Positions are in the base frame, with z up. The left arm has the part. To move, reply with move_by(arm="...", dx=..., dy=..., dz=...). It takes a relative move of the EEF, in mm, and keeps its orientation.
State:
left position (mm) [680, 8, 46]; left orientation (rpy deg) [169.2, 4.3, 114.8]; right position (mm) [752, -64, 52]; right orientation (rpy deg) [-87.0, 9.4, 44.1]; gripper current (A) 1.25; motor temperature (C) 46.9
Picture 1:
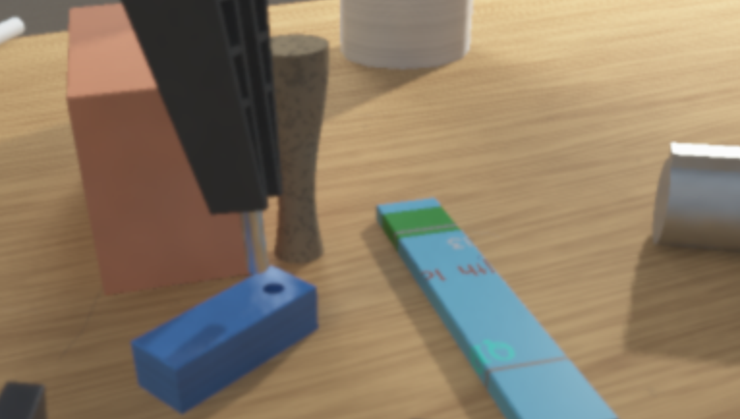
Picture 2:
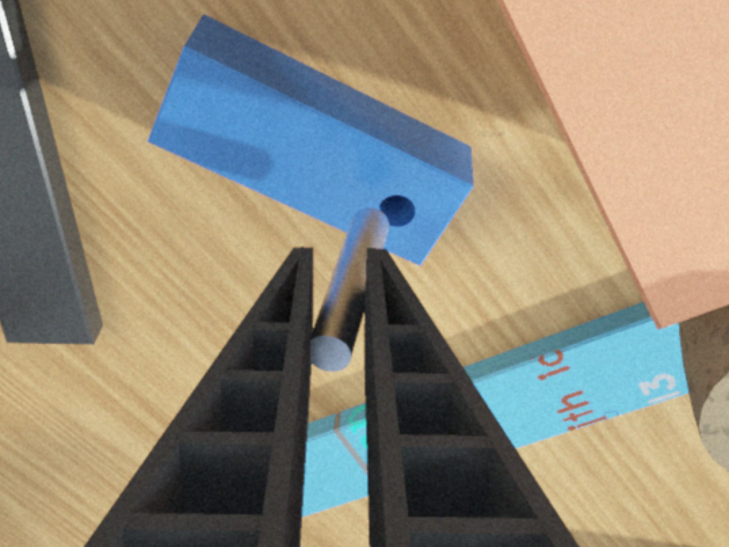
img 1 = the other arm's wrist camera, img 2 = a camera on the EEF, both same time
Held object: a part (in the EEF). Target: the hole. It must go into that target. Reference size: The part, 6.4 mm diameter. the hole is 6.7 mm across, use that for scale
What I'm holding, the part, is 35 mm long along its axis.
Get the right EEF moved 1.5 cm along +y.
move_by(arm="right", dx=0, dy=15, dz=0)

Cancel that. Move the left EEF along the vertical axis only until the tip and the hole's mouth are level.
move_by(arm="left", dx=0, dy=0, dz=-9)
